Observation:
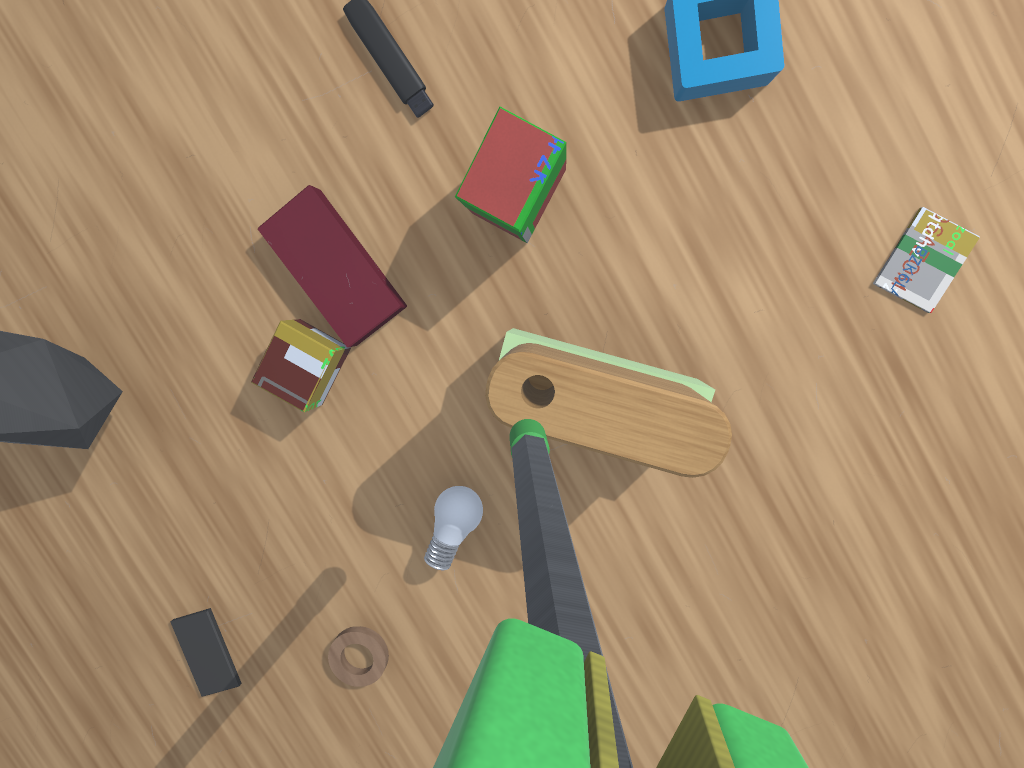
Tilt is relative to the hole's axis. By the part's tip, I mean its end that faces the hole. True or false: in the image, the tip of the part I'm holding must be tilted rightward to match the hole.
True

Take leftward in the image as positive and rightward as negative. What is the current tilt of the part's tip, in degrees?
6.7°

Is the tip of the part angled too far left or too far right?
Too far left

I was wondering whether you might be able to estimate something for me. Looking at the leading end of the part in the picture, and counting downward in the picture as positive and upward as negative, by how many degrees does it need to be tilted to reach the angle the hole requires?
+5.3°

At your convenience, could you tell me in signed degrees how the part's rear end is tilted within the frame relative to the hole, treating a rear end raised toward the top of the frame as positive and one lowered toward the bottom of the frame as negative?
-5.3°

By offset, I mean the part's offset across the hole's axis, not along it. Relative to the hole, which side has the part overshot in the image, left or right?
Left

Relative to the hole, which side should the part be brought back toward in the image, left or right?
Right

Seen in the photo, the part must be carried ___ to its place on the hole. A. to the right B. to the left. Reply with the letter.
A

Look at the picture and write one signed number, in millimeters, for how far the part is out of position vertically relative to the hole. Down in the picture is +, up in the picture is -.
+8.6 mm
